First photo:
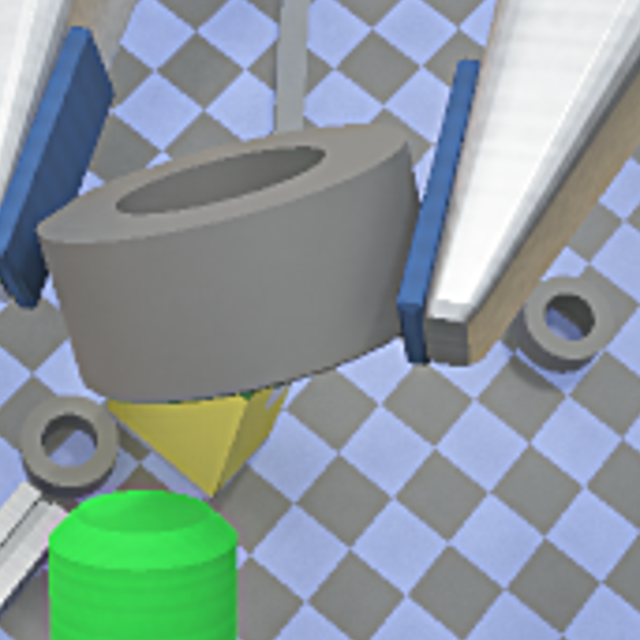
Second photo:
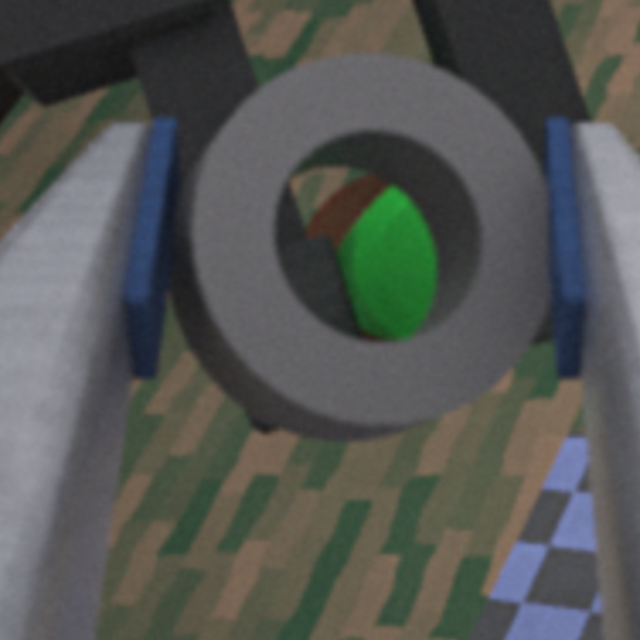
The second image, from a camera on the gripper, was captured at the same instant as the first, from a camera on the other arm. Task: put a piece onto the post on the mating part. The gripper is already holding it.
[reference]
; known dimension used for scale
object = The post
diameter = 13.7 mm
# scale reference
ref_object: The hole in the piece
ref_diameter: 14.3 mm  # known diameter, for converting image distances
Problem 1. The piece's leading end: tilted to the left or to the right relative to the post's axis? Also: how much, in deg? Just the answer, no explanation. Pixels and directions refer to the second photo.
12 degrees left
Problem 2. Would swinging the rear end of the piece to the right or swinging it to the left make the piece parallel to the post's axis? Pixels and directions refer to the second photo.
Left
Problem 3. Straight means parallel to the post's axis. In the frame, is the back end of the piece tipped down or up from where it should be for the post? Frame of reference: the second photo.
up
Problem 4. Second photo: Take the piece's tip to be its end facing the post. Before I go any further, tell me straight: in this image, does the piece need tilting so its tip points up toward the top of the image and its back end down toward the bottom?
Yes
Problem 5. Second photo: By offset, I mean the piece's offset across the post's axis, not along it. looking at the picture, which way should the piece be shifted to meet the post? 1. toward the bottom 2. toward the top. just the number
2
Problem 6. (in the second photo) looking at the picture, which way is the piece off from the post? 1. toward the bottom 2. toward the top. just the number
1
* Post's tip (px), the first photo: [142, 510]
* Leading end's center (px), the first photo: [258, 331]
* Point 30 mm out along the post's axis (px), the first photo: [137, 83]
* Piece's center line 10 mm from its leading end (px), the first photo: [222, 191]
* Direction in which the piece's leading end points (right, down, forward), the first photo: [0.24, 0.91, 0.33]
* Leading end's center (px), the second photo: [340, 265]
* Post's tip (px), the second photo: [440, 258]
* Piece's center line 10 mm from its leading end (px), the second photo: [376, 237]
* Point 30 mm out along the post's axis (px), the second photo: [480, 244]
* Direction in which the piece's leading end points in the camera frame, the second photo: [-0.27, 0.24, 0.93]
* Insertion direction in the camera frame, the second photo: [-0.07, 0.08, 0.99]
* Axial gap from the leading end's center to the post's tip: 13.5 mm
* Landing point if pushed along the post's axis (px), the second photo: [334, 270]
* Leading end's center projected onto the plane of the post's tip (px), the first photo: [257, 518]
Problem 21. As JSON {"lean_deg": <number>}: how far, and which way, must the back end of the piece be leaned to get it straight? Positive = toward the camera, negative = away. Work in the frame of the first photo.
{"lean_deg": -5}
